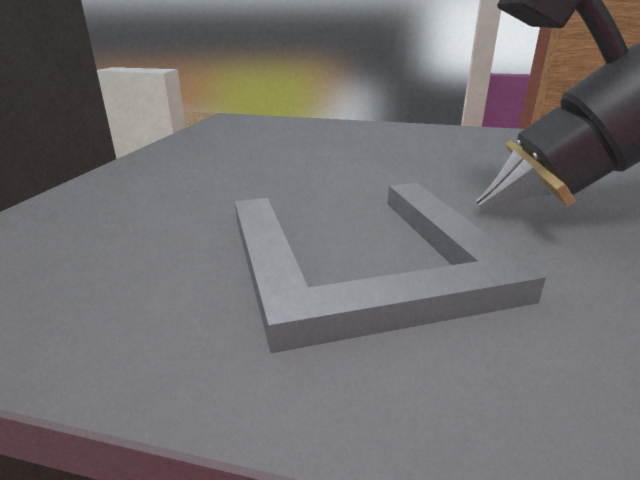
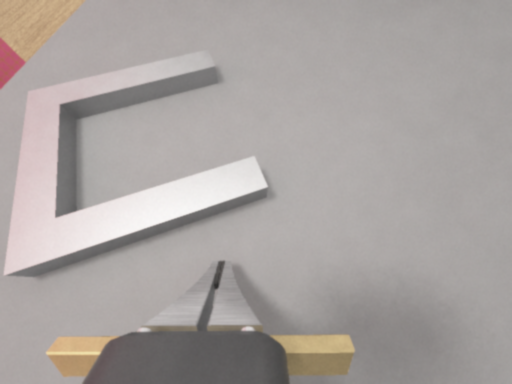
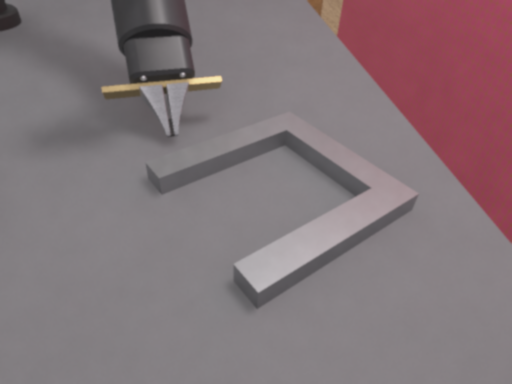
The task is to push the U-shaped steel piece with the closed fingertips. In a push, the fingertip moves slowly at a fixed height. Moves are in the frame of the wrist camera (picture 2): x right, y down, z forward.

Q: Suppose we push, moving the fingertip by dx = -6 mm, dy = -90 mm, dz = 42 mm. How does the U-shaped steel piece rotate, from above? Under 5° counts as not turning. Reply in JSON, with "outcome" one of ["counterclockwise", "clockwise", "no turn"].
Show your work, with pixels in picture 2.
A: The push goes from (222, 263) to (222, 128).
In picture 2, it goes mostly up.
The center of mass is at (117, 146).
The push's line passes right of the center of mass.
Pushing up, right of the center of mass, turns it counterclockwise.
Answer: {"outcome": "counterclockwise"}
